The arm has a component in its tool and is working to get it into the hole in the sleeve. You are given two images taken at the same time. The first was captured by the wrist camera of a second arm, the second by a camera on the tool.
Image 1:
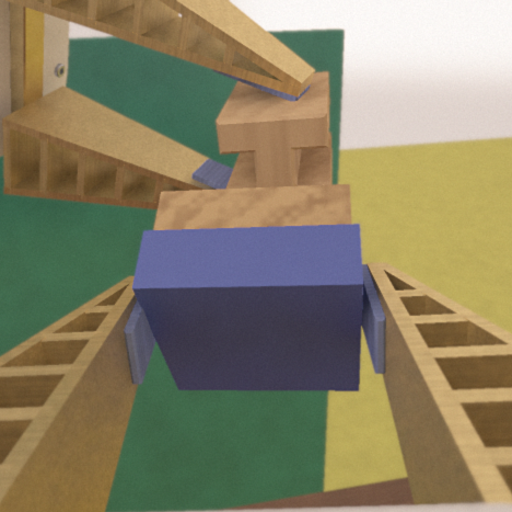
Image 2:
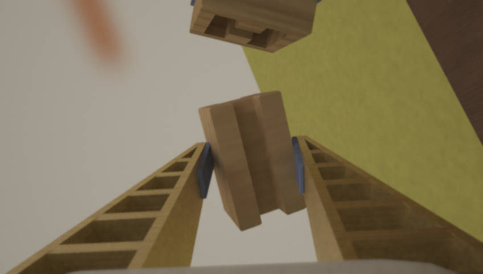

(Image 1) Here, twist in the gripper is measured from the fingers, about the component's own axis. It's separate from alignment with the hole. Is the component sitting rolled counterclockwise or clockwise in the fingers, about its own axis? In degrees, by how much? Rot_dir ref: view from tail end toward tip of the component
clockwise, 20 degrees

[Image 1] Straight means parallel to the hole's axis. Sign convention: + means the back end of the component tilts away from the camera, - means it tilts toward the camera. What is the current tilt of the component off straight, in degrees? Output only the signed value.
+24

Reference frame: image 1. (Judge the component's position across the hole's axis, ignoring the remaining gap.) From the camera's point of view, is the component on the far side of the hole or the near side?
The far side

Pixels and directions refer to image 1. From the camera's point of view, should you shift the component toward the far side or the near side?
The near side

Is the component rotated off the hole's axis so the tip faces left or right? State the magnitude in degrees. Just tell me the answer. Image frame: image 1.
left, 4 degrees

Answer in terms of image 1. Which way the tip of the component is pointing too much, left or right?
It points too much to the left.
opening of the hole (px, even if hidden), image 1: (263, 245)
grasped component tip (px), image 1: (274, 171)
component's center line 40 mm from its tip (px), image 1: (284, 126)
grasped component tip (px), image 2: (235, 99)
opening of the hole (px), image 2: (243, 33)
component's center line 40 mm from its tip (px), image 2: (258, 190)
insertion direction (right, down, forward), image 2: [0.17, -0.98, -0.03]
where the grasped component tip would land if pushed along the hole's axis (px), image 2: (247, 35)
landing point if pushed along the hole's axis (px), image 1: (270, 250)
